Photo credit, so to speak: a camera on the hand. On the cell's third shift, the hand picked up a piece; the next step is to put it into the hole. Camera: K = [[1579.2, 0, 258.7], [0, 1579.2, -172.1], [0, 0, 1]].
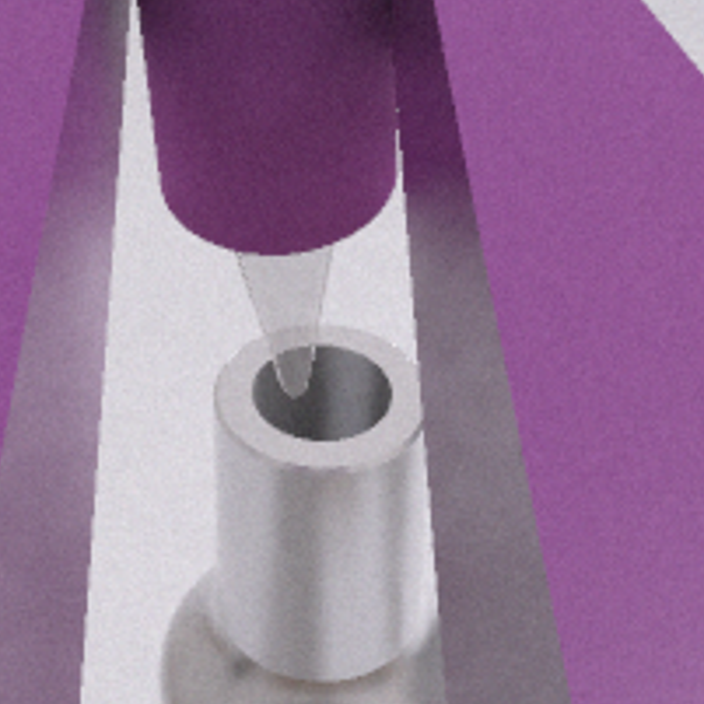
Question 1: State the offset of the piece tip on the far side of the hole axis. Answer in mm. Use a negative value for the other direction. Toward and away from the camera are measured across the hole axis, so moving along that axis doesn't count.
-9.7

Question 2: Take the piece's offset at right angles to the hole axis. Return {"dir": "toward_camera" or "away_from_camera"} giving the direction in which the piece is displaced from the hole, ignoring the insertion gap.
{"dir": "toward_camera"}

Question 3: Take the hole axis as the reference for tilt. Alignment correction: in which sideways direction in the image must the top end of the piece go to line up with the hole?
Right

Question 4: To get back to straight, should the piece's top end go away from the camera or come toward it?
Away

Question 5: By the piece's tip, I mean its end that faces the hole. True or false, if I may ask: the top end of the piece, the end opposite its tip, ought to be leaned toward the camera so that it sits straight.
False
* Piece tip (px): (295, 386)
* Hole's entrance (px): (321, 391)
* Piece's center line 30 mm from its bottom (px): (271, 71)
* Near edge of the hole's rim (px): (322, 441)
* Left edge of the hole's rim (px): (251, 389)
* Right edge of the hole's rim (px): (392, 392)
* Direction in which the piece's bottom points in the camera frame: [0.06, 0.86, 0.50]
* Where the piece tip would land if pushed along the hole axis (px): (294, 478)
